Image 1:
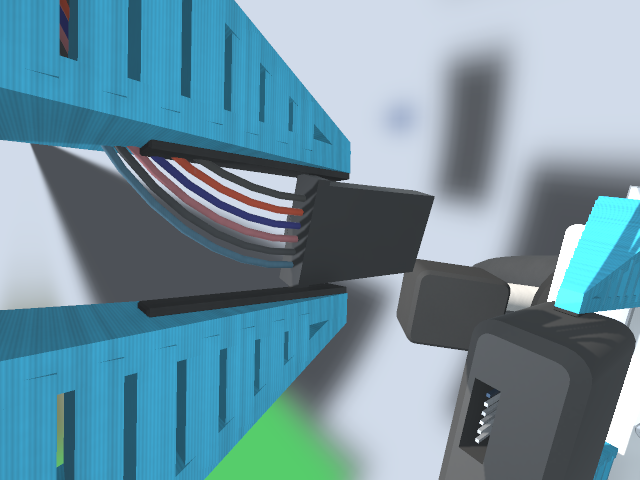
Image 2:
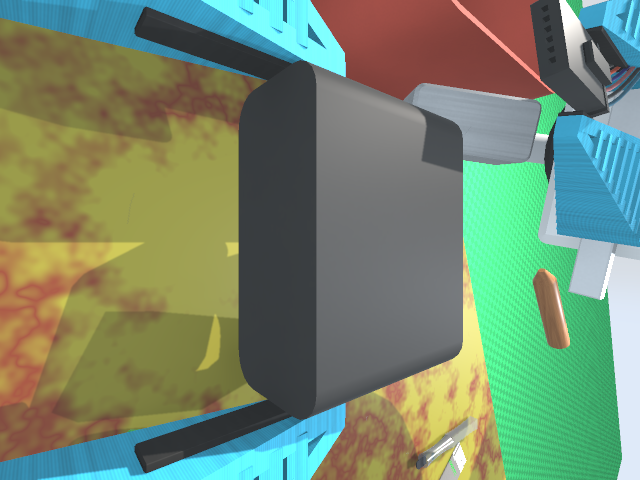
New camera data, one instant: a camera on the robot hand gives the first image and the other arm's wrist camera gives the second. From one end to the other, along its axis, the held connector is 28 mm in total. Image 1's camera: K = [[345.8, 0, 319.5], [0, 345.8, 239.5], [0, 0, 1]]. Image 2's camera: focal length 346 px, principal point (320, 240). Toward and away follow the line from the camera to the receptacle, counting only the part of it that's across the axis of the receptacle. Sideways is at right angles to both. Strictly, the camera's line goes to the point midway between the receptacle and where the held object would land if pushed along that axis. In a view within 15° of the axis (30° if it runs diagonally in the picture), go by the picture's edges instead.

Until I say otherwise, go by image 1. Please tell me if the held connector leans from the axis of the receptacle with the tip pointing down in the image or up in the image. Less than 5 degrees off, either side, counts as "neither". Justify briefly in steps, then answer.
Tip at (414, 231)
20 mm back along its center line: (337, 232)
If it were straight, that would be at (337, 228)
The difference has a component of 2.7 px down in the image
At about 6.01 px/mm, that's 2.7 / 6.01 = 0.4 mm
Its rear end leans asin(0.4 / 20) = 1° that way, so its tip points up in the image
Answer: neither
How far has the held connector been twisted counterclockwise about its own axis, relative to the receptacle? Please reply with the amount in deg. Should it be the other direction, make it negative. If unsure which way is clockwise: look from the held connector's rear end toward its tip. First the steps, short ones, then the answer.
Across its tip, its midline runs from (404, 267) to (425, 193)
Matched to the receptacle, that would run from (408, 268) to (421, 192)
So it's rolled about 7° clockwise
Answer: -7
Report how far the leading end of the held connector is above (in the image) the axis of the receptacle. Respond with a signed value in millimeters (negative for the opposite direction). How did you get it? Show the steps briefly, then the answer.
Tip at (414, 231), receptacle at (478, 420)
Gap along the axis ≈ 10.1 mm
Pushed straight in, it lands at (444, 232)
Its miss has a component of 191.5 px up in the image
Scale that way ≈ 5.23 px/mm
Offset = 191.5 / 5.23 = 36.6 mm
Answer: 36.6
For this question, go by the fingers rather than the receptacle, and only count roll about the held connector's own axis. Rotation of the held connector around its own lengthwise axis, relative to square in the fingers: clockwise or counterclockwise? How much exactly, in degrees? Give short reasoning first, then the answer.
Across its tip, its midline runs from (404, 267) to (425, 193)
Square in the fingers, that would run from (414, 270) to (415, 192)
So it's rolled about 18° clockwise
Answer: Clockwise, 18 degrees
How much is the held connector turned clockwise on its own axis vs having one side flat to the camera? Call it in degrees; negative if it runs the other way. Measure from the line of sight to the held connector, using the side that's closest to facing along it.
19
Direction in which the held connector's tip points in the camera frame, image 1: [0.78, -0.02, 0.62]
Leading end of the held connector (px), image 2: (548, 34)
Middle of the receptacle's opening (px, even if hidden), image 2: (439, 225)
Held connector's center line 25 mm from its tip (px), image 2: (587, 79)
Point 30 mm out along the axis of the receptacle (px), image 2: (506, 228)
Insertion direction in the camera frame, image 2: [-0.77, 0.00, -0.63]
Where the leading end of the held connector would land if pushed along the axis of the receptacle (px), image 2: (525, 10)
